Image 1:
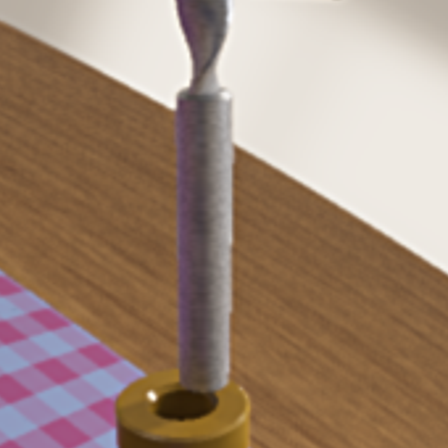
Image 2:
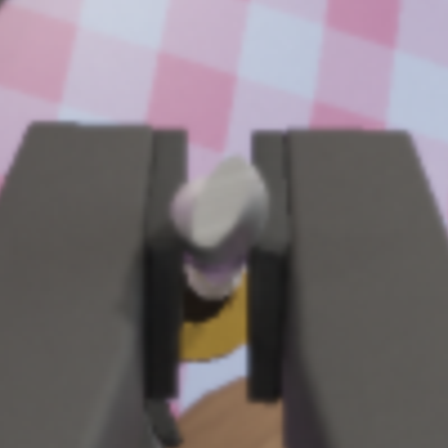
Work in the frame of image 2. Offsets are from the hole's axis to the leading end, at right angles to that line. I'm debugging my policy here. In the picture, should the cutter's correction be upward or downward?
Downward
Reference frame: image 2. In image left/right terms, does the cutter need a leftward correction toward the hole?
Yes
